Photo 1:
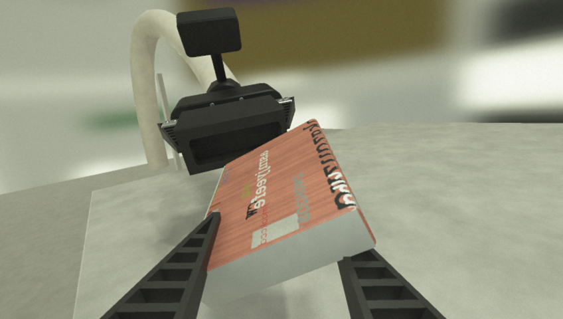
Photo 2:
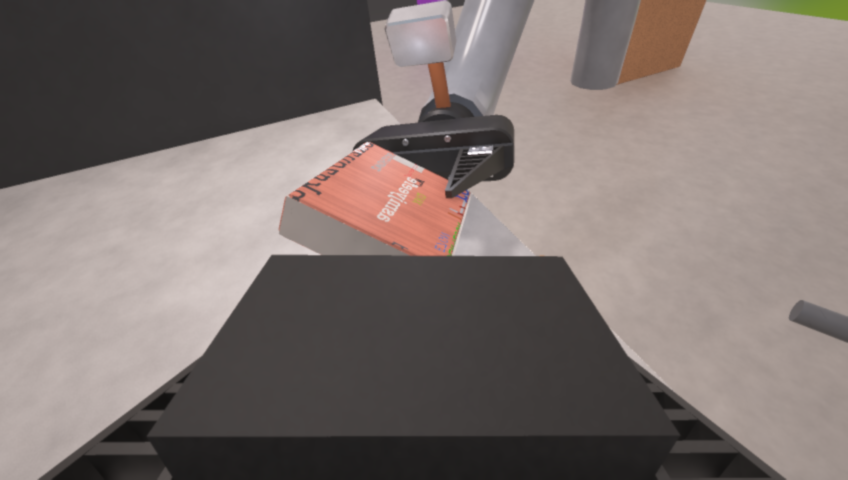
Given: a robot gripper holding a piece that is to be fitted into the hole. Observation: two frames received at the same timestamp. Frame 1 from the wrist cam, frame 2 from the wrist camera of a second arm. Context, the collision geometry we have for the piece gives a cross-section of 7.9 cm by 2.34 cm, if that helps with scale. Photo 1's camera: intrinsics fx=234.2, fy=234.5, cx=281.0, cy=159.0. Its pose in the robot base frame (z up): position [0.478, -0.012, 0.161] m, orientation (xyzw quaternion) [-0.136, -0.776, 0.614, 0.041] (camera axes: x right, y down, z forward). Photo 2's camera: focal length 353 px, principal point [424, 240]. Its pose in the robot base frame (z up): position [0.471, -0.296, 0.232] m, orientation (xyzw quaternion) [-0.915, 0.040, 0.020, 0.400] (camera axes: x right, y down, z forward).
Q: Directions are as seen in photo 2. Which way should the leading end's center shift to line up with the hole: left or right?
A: Right

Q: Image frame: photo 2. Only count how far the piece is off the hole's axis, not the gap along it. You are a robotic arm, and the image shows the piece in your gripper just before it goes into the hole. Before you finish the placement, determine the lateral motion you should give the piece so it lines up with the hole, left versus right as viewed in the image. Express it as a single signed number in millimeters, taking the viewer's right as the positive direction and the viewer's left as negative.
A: +24.3 mm

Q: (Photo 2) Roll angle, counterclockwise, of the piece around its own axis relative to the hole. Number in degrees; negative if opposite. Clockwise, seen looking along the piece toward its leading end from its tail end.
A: 22

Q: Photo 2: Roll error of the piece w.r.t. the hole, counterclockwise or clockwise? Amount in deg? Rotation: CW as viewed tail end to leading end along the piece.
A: 22° counterclockwise

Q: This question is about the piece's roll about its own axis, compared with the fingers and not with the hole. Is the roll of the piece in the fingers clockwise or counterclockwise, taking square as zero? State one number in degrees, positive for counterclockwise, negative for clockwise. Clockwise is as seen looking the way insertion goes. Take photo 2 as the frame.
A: 30

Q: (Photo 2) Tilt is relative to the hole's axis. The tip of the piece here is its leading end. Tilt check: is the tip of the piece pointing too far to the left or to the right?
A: left

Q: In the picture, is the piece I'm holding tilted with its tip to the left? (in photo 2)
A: Yes
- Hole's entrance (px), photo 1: [238, 143]
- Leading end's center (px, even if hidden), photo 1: [275, 154]
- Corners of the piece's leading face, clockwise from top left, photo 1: [224, 165], [315, 117], [327, 141], [240, 185]
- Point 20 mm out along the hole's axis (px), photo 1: [240, 152]
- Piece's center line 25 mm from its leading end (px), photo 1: [274, 171]
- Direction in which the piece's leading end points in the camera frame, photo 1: [-0.02, -0.47, 0.88]
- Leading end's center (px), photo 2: [359, 252]
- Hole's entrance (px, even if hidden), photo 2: [413, 308]
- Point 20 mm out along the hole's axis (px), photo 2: [414, 275]
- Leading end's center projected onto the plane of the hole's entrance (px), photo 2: [344, 308]
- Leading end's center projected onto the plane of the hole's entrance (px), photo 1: [265, 137]

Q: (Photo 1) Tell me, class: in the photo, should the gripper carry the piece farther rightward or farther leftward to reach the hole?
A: It should carry it farther leftward.

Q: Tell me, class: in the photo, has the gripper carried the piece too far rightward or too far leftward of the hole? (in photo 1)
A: It has carried it too far rightward.
